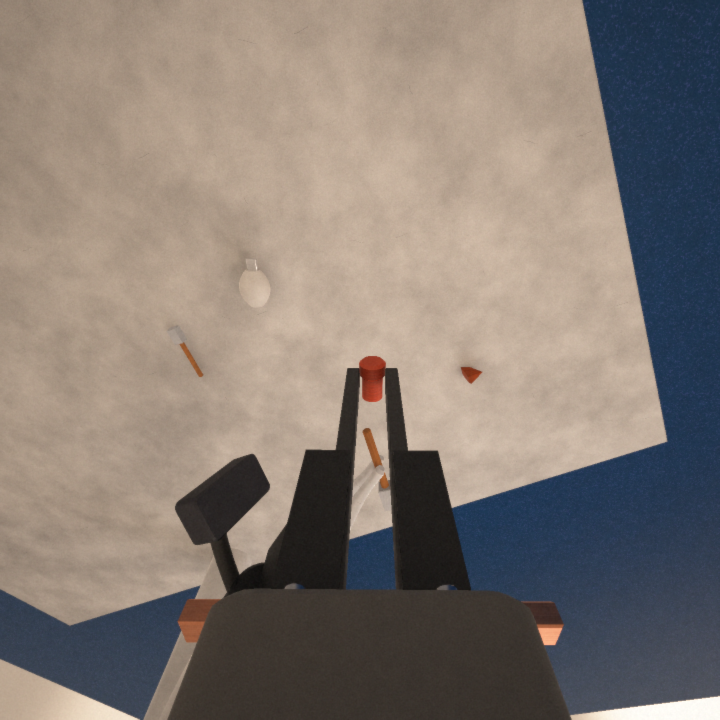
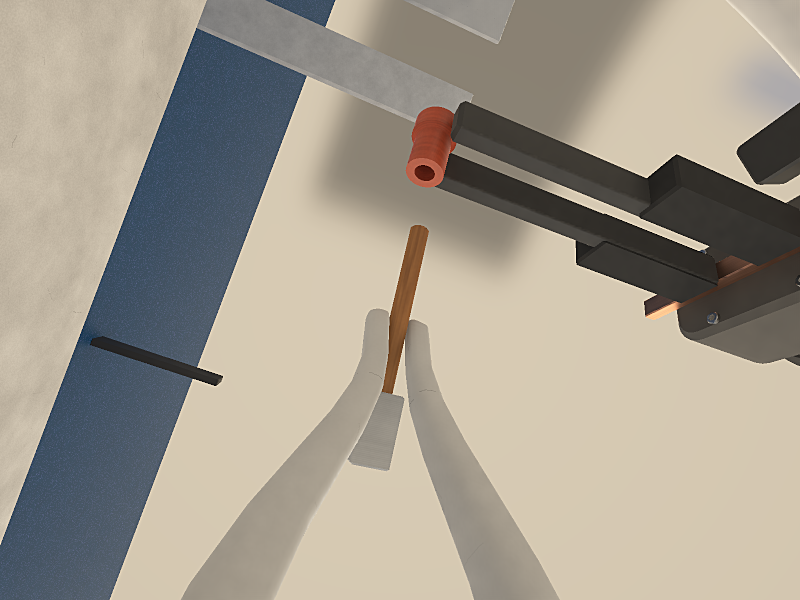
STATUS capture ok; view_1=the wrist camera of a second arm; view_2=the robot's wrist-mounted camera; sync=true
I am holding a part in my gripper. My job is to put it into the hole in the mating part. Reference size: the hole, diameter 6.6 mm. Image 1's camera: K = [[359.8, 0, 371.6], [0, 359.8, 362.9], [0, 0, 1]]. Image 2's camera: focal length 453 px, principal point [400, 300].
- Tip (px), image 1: [366, 429]
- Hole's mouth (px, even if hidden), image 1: [372, 396]
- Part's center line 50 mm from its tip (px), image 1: [386, 489]
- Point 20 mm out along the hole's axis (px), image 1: [372, 422]
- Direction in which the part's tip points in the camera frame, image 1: [-0.27, -0.88, -0.40]
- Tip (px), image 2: [420, 227]
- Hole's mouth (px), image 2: [424, 173]
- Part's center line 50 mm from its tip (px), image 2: [379, 406]
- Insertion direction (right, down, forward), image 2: [0.22, -0.84, 0.49]
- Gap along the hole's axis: 23.8 mm
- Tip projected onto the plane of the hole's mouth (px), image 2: [435, 168]
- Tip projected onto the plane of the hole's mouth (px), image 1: [366, 398]
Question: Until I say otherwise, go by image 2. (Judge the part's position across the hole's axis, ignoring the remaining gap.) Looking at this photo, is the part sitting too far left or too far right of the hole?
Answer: It's sitting too far right.
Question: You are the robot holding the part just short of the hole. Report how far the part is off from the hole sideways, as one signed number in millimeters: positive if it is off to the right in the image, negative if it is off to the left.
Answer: +3.0 mm
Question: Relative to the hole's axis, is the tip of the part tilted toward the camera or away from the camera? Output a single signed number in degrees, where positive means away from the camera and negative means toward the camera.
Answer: -16
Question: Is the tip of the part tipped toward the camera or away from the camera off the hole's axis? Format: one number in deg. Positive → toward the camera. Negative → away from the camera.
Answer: 16
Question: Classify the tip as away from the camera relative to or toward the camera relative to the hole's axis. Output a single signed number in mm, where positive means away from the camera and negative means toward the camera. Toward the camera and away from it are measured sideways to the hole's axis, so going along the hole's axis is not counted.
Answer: -3.1
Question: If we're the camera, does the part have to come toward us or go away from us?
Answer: away from us
